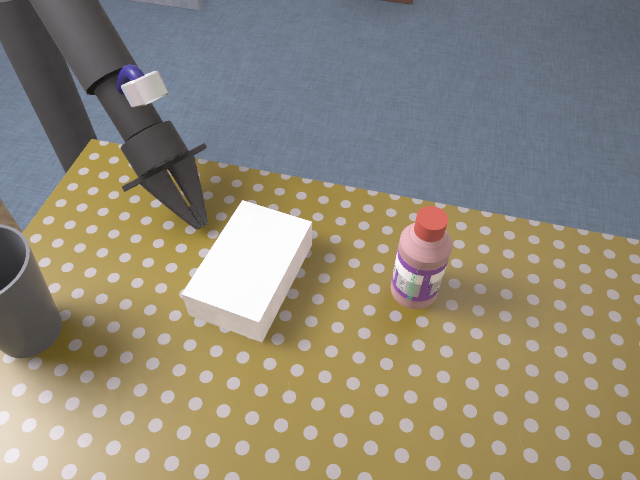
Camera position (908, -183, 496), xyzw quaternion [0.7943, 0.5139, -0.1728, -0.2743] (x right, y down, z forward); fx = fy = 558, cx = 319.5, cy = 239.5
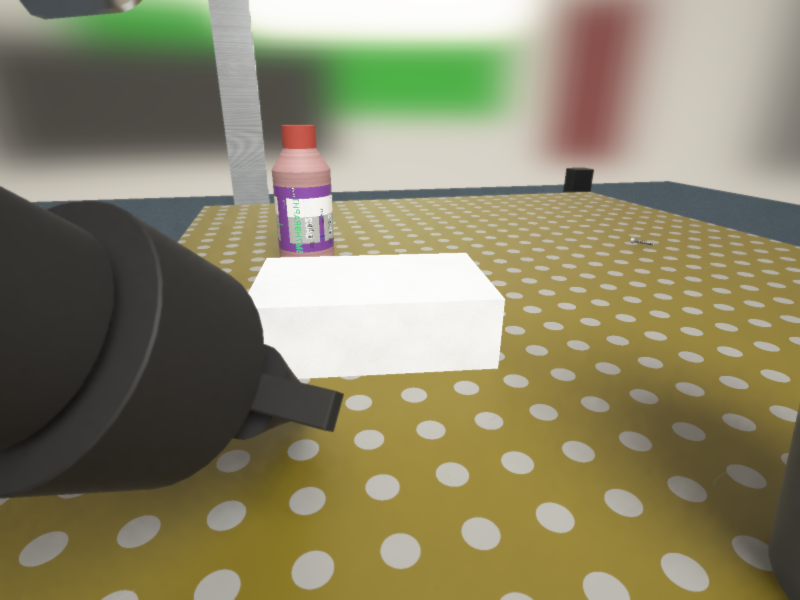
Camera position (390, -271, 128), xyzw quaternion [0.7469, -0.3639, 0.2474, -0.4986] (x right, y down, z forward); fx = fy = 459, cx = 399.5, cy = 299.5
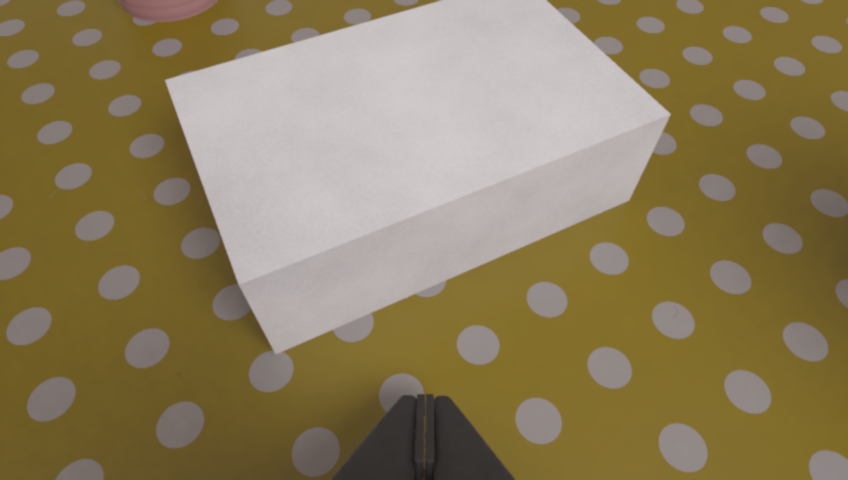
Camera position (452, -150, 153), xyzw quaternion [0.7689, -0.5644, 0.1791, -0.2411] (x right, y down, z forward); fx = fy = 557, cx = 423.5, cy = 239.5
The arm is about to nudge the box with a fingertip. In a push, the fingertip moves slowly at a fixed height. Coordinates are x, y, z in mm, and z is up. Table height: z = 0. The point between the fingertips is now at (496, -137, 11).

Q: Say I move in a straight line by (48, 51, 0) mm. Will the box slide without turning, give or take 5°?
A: No

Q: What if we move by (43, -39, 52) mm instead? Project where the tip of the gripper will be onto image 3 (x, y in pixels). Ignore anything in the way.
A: (664, 197)

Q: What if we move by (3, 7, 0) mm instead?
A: (404, 392)
